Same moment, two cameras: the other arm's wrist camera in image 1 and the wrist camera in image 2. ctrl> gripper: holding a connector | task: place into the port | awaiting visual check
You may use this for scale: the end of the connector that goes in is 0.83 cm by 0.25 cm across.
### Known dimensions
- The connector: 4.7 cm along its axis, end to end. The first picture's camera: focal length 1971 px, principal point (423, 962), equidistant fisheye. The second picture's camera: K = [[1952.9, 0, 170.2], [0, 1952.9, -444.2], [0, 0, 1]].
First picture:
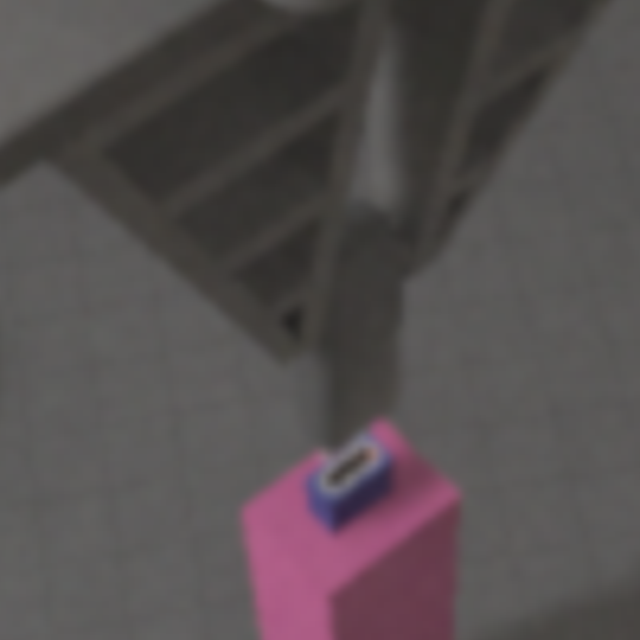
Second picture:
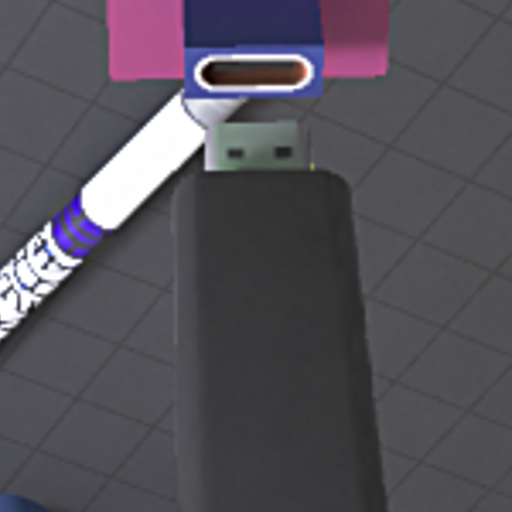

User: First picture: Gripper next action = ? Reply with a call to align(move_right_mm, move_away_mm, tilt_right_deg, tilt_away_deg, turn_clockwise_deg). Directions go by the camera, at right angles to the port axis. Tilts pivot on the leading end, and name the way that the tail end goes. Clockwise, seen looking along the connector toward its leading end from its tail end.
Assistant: align(0.1, -0.1, -2, 2, 0)
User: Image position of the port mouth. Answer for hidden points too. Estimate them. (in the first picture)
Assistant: (349, 467)
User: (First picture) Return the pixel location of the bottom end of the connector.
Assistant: (347, 440)
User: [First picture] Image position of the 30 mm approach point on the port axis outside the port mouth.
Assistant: (342, 341)
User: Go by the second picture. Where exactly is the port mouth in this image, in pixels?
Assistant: (253, 72)
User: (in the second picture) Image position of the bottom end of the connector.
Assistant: (256, 131)
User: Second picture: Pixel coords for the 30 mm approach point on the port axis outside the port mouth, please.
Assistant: (273, 385)
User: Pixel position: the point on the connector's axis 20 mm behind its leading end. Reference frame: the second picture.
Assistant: (271, 351)
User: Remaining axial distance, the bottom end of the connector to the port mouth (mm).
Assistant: 6.7 mm
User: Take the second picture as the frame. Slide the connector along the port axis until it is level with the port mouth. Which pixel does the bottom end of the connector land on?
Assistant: (253, 71)
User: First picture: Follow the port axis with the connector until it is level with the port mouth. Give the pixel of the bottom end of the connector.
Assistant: (348, 466)
